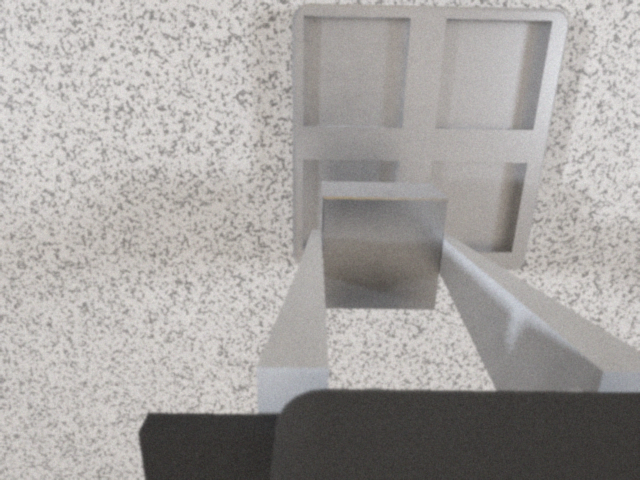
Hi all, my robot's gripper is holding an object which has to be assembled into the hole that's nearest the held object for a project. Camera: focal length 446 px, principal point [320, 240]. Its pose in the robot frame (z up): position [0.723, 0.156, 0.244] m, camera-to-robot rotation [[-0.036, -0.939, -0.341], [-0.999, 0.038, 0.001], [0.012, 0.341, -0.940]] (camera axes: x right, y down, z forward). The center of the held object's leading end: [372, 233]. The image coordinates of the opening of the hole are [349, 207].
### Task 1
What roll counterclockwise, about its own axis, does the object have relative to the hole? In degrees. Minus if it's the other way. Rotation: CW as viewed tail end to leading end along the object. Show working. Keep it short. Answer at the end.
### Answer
Across its leading end, its midline runs from [321, 232] to [423, 234]
Matched to the hole, that would run from [321, 233] to [423, 234]
So it's rolled about 0°
Answer: 0

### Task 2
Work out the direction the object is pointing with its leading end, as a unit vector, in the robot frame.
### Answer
[0.00, 0.00, -1.00]

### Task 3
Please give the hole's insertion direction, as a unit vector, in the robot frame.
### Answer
[0.00, 0.00, -1.00]

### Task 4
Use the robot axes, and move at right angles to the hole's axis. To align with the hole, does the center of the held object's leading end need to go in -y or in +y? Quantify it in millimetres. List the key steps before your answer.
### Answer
Move right ≈ -7.1 mm, along [0.29, -0.96, 0.00]
Move away from the camera ≈ -3.7 mm, along [-0.96, -0.29, 0.00]
y: -7.1 × -0.96 + -3.7 × -0.29 = 7.9 mm
Answer: 7.9 mm +y

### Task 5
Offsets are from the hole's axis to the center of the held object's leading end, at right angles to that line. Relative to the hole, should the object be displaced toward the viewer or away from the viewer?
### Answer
Toward the viewer

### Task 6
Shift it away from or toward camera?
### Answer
Toward
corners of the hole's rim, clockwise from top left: [302, 159], [399, 160], [392, 251], [302, 250]
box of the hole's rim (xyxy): [302, 159, 399, 251]
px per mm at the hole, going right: 1.8
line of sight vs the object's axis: 20°
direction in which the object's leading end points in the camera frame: [-0.01, -0.34, 0.94]
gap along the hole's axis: 41.8 mm
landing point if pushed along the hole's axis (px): [363, 209]
